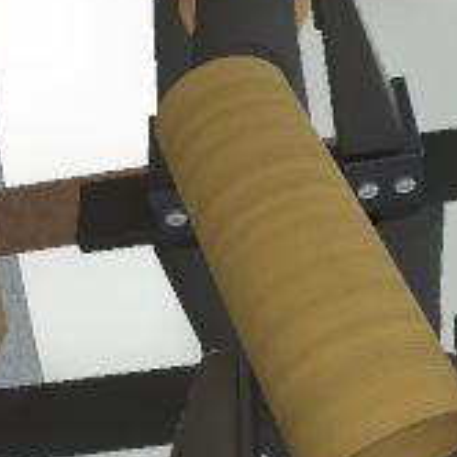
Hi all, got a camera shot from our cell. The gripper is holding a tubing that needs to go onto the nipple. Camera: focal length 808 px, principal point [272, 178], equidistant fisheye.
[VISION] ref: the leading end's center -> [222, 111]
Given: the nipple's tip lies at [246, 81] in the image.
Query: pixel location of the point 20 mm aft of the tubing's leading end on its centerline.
[277, 222]
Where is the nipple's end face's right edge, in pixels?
[291, 80]
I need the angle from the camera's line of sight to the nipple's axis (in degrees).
34
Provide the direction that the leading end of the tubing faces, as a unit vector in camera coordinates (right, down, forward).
[-0.37, -0.71, 0.60]
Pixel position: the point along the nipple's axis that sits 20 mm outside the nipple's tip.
[249, 175]
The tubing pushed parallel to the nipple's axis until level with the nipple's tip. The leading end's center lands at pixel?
[222, 88]
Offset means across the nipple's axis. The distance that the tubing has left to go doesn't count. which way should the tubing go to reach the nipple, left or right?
right
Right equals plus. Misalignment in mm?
-3.3 mm
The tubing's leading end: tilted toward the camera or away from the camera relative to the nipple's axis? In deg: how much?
8 degrees toward
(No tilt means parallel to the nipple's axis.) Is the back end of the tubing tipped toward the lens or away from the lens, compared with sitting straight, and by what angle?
Away from the lens, 8°
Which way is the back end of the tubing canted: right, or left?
It's canted right.
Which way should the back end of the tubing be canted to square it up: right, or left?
It should be canted left.
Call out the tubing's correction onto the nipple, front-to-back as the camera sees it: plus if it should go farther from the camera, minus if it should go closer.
-1.2 mm
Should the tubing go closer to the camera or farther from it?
Closer
